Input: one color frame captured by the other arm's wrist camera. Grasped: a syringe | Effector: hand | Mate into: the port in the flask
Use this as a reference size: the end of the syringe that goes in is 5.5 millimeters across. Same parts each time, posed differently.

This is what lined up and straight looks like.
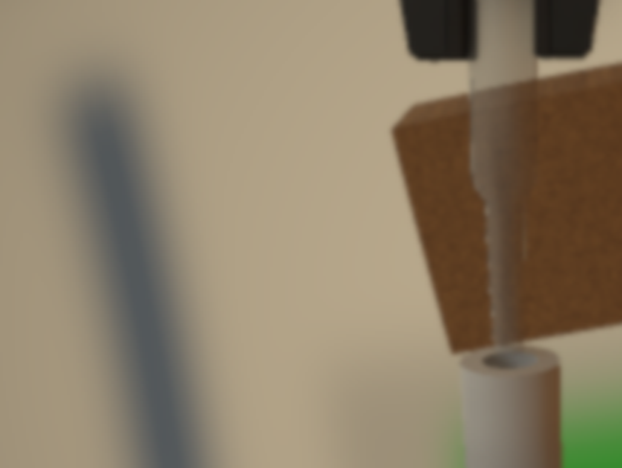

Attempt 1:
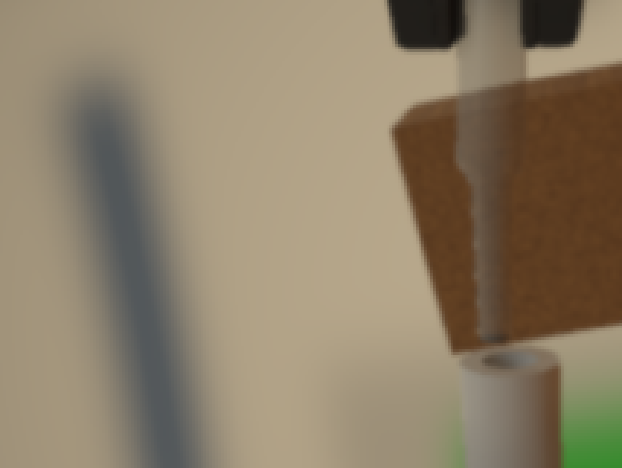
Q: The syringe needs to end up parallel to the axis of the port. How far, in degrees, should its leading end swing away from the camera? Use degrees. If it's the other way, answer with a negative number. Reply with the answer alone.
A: 4
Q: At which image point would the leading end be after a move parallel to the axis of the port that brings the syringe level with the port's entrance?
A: (496, 366)
